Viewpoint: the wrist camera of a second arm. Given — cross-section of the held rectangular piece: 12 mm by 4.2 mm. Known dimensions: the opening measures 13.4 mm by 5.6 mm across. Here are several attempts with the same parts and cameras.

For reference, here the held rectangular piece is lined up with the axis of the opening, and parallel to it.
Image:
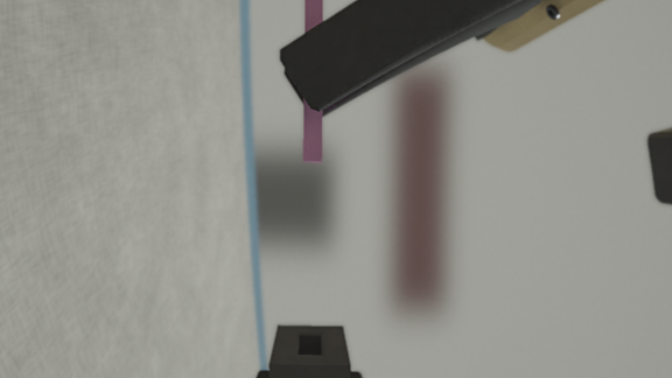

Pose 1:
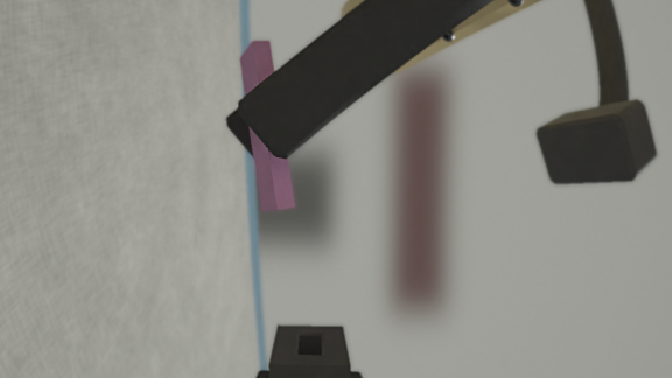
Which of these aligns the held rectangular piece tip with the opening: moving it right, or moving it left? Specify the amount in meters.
0.0079 m right

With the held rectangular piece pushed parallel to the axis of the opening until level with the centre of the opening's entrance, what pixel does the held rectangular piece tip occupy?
(278, 342)

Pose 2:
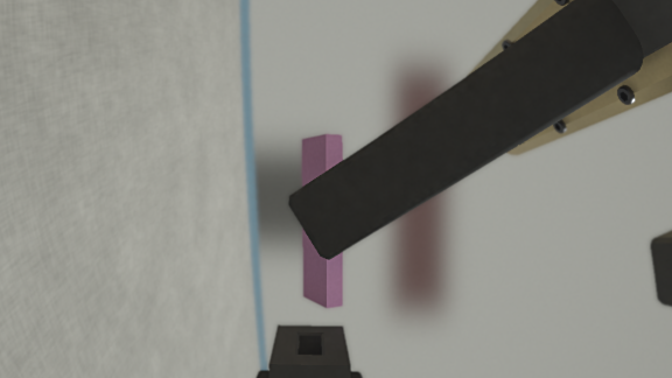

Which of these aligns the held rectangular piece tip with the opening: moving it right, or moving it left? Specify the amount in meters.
0.0027 m left

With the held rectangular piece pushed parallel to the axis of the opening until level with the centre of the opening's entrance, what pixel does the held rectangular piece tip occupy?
(321, 344)

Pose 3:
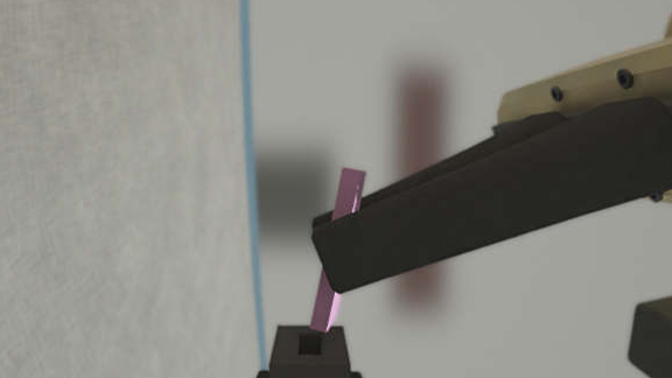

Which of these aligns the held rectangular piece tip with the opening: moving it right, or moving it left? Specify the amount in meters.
0.0031 m left

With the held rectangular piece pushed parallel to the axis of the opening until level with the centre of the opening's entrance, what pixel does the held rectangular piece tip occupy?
(322, 338)

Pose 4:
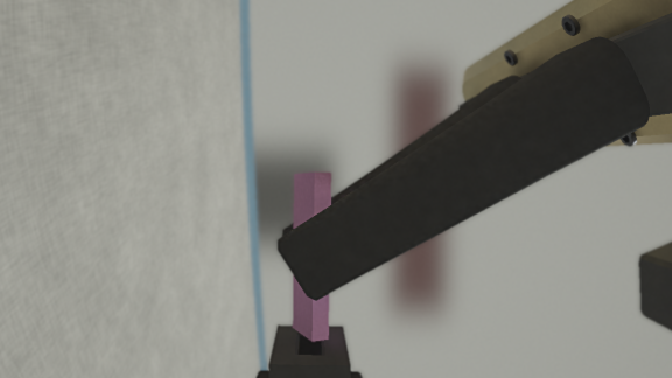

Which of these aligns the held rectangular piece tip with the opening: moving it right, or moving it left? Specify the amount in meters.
0.0001 m right

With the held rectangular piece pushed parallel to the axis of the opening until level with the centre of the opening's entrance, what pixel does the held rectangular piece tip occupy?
(309, 343)

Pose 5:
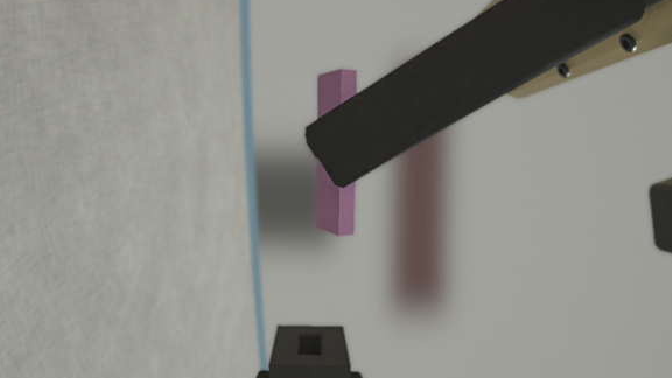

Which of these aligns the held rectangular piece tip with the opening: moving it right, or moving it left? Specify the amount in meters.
0.0054 m left

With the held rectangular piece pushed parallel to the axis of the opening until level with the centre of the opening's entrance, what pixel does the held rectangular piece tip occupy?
(331, 334)

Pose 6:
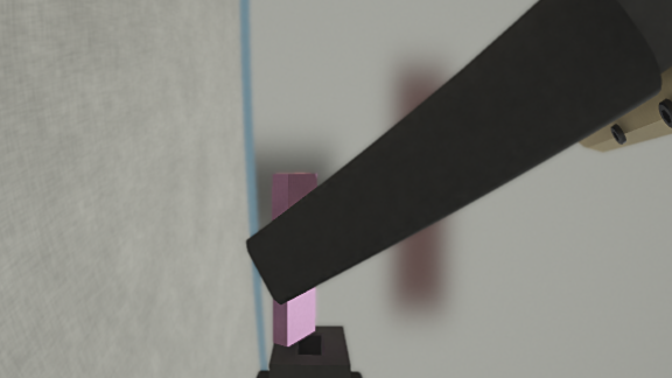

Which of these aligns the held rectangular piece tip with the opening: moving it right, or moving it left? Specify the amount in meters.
0.0038 m right

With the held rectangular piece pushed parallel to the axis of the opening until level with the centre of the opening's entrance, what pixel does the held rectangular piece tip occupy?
(294, 346)

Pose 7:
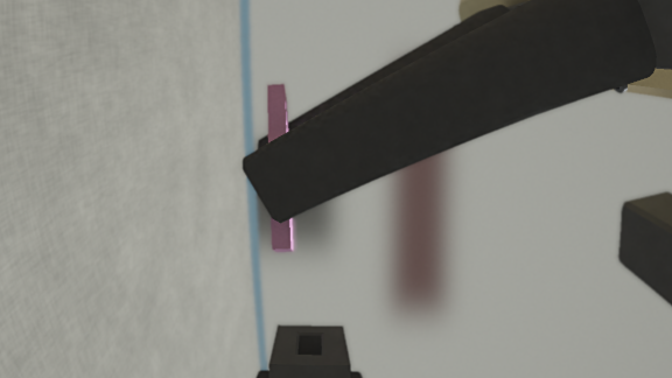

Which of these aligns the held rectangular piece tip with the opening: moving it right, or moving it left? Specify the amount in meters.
0.0065 m right

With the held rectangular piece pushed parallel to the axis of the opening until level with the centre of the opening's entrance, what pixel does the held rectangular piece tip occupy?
(283, 345)
